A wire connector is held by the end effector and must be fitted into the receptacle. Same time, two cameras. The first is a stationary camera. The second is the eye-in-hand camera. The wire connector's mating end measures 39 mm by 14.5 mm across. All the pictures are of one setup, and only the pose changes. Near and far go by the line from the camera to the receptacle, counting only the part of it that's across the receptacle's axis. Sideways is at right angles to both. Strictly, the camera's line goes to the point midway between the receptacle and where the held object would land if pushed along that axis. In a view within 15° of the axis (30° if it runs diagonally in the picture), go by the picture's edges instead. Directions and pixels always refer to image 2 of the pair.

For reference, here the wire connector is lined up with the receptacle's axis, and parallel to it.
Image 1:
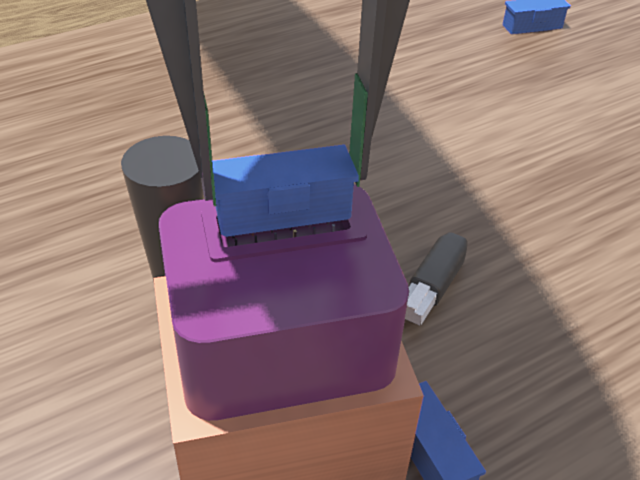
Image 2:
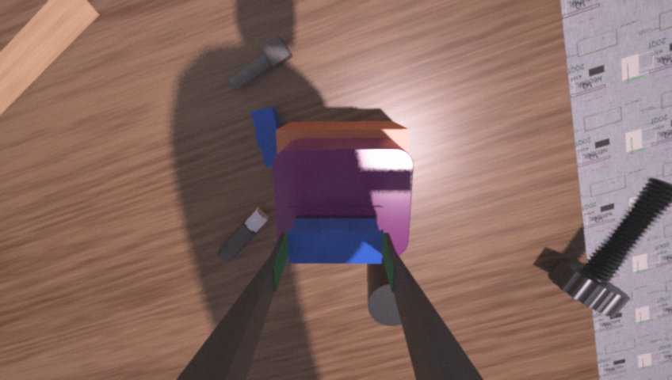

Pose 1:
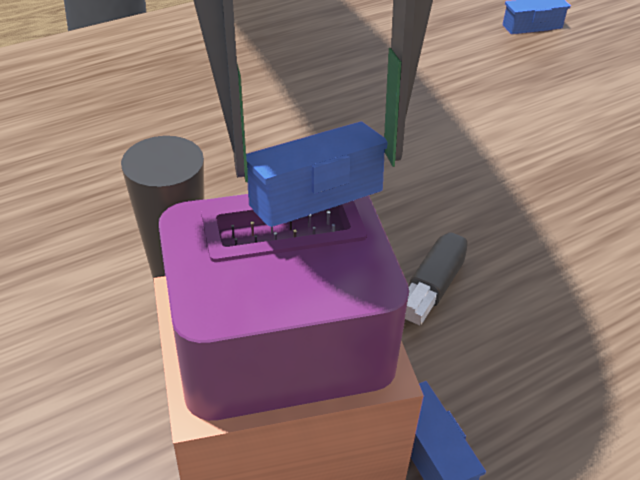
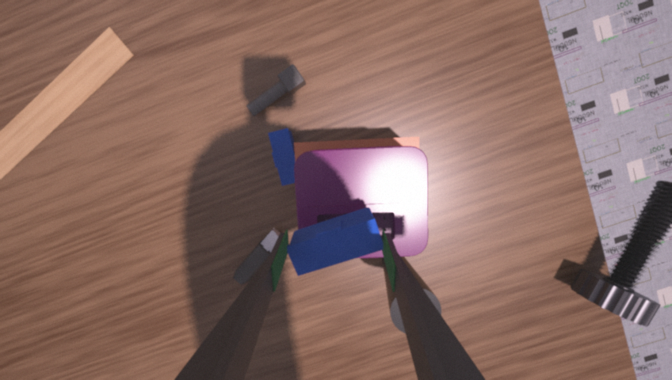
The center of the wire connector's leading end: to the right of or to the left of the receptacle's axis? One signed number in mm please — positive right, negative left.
-10.2
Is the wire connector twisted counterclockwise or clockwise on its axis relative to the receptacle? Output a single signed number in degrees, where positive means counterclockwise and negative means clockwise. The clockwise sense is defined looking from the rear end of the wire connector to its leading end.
17
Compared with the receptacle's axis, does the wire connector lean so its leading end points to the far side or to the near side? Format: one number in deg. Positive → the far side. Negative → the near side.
-9
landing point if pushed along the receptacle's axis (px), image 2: (336, 227)
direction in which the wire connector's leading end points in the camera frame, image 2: [0.01, -0.29, 0.96]
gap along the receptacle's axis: 8.0 mm

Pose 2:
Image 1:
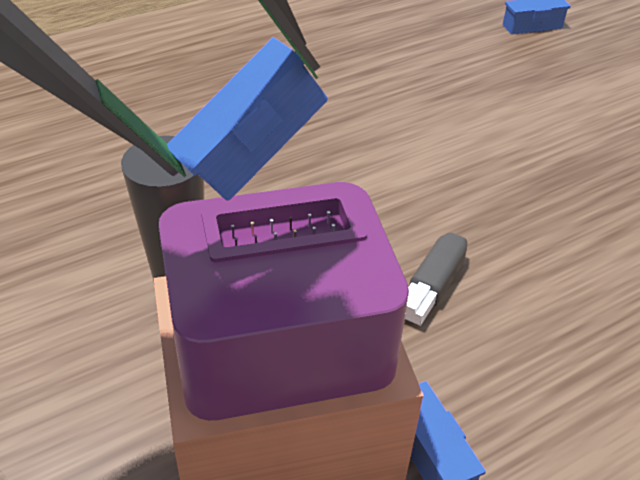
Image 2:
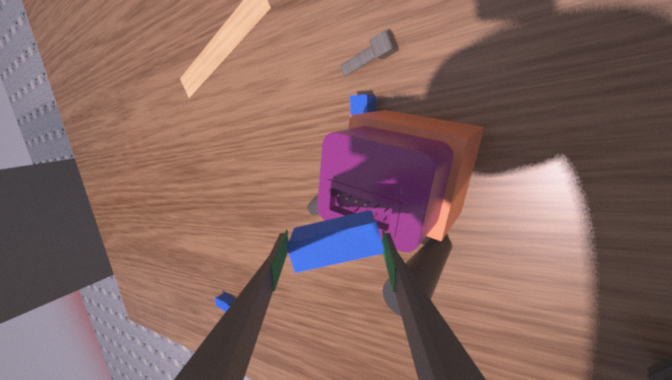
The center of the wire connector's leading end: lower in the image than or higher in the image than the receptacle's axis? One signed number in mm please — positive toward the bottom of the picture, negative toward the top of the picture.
3.6
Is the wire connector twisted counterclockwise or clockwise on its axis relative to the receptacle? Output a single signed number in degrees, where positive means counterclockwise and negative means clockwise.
21
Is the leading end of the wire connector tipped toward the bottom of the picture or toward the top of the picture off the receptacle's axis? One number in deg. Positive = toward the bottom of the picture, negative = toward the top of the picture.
-19
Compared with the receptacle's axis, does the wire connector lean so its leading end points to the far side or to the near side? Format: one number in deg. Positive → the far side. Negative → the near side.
26
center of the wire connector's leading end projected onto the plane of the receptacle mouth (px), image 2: (365, 211)
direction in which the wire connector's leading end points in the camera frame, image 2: [0.01, -0.29, 0.96]
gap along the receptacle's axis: 31.3 mm

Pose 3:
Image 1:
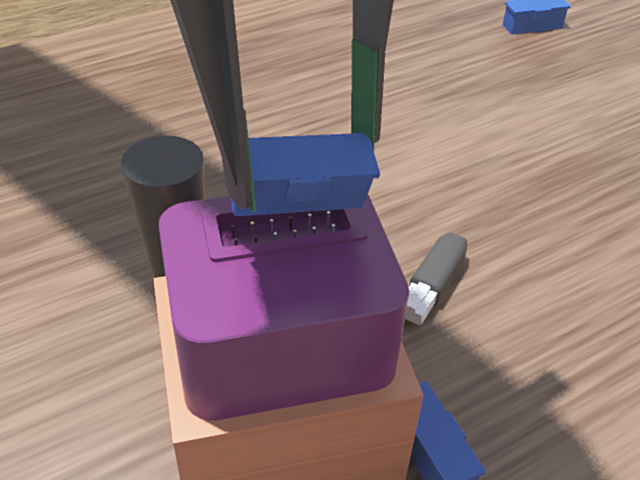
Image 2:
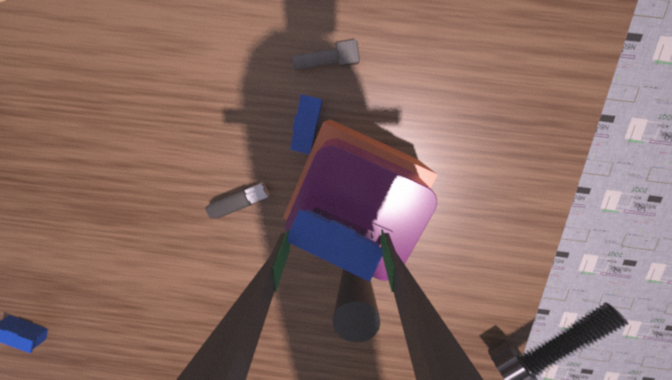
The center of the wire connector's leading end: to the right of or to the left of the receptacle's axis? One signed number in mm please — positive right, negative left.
-3.6
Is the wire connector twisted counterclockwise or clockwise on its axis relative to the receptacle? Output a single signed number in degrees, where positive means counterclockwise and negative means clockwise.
-1
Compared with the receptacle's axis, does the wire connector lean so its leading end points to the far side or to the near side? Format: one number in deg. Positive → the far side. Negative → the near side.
15
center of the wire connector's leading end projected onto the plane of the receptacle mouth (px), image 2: (337, 230)
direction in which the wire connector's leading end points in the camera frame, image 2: [0.03, 0.00, 1.00]
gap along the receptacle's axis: 11.1 mm
